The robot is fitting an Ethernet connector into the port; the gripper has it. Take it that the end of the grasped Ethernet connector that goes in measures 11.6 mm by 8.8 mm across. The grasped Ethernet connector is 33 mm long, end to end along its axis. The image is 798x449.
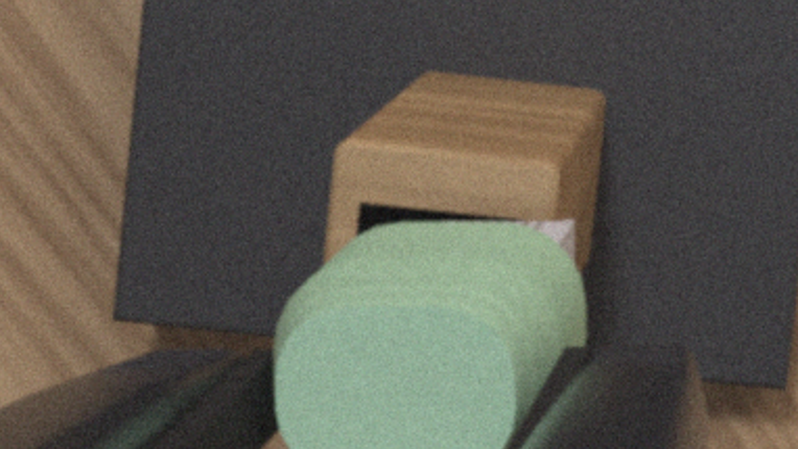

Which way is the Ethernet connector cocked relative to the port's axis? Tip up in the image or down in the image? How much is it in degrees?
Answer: 0°

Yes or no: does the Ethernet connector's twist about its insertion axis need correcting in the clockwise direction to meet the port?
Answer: Yes

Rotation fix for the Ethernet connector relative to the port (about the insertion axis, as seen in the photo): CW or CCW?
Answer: CW

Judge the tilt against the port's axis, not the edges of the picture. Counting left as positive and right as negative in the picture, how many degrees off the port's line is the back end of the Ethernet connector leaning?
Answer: 2°

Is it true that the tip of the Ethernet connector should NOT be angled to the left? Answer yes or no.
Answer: no

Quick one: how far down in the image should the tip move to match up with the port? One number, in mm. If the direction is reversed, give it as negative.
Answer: -0.3

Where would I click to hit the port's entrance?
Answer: (436, 256)

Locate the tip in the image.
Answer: (494, 265)

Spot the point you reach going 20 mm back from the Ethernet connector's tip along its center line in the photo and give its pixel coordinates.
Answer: (440, 336)

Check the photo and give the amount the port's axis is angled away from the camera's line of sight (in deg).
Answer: 16

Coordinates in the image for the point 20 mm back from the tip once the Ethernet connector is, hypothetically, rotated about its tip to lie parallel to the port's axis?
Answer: (449, 335)

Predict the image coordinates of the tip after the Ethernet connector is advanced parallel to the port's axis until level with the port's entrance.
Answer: (498, 260)

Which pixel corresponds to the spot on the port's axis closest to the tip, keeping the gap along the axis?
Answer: (432, 262)
